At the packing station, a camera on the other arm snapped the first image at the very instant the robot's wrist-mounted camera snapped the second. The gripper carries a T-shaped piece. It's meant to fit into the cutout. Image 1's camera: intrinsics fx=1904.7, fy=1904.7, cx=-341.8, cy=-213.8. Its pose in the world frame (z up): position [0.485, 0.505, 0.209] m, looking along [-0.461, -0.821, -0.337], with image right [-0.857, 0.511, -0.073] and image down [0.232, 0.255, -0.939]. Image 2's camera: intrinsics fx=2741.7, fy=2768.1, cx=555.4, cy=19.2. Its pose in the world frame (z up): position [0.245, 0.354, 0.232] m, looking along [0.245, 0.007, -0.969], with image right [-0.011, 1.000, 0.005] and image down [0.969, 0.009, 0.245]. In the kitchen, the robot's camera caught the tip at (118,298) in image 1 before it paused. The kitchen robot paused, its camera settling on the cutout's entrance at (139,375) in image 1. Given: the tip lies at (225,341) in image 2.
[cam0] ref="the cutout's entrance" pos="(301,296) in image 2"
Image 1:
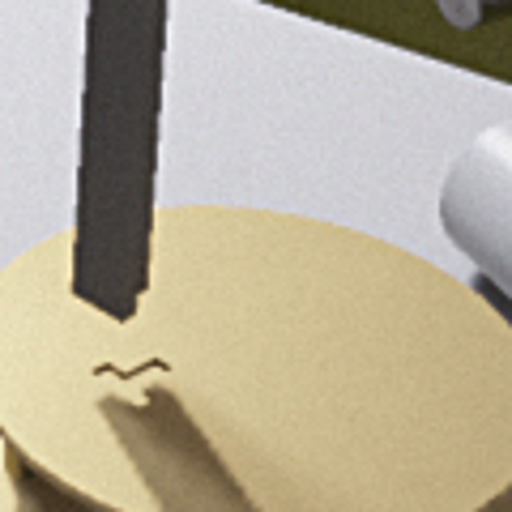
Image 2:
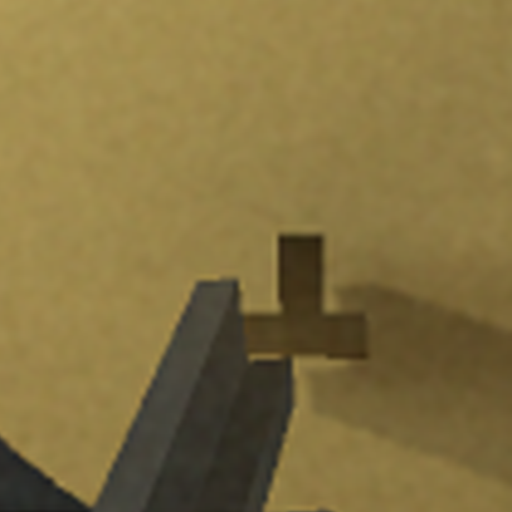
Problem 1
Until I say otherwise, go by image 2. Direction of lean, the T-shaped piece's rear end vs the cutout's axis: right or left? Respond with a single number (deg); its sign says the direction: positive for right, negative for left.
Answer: -1
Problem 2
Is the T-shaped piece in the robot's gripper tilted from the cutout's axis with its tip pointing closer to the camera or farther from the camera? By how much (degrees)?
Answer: farther, 4 degrees
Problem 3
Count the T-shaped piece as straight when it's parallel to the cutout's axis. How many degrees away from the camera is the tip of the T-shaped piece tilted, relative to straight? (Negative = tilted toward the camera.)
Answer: 4°
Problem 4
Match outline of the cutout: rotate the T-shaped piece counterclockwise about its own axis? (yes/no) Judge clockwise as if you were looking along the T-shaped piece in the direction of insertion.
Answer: no
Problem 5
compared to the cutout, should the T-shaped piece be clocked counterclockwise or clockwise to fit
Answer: clockwise
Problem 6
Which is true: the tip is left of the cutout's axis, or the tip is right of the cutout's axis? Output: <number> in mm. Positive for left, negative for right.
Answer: 5
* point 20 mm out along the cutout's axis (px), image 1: (141,257)
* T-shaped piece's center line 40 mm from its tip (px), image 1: (134,46)
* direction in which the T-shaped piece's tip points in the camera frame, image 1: [0.02, 0.95, 0.30]
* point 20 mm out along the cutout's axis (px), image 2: (277,394)
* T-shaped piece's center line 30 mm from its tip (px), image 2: (169,482)
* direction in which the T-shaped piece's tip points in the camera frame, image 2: [0.00, -0.18, 0.98]
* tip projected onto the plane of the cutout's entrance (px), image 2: (240,293)
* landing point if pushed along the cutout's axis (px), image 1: (117,358)
